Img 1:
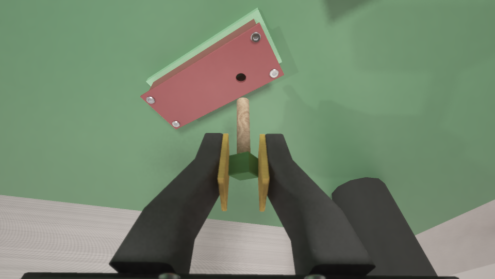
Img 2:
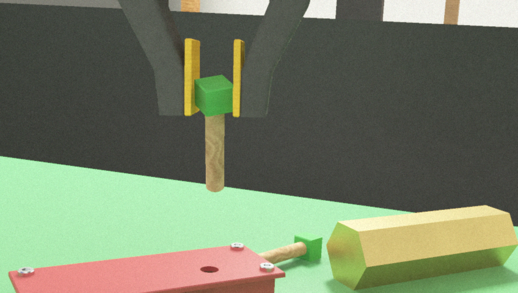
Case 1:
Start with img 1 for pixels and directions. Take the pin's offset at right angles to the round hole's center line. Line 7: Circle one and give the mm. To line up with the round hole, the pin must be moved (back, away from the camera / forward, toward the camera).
Back, away from the camera, 3.4 mm
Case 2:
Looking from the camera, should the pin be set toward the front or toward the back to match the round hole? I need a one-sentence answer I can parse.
It should be set toward the back.
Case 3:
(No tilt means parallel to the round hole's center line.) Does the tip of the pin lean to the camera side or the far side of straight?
It leans to the camera side, by 19°.
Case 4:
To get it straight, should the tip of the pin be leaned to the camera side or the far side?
Lean it 19° to the far side.
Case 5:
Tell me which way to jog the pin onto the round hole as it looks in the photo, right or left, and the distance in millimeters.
Left, 0.7 millimeters
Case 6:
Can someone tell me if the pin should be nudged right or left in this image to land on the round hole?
It should be nudged left.
